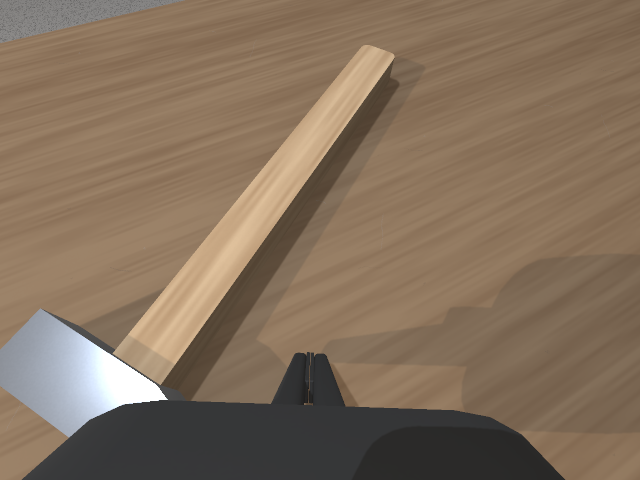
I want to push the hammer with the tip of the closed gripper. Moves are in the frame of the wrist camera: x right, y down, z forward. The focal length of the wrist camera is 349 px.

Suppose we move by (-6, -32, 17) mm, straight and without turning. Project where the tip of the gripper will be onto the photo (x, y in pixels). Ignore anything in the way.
(297, 276)

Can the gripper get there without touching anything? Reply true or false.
true

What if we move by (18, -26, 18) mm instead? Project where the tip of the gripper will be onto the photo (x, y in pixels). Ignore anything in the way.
(351, 289)
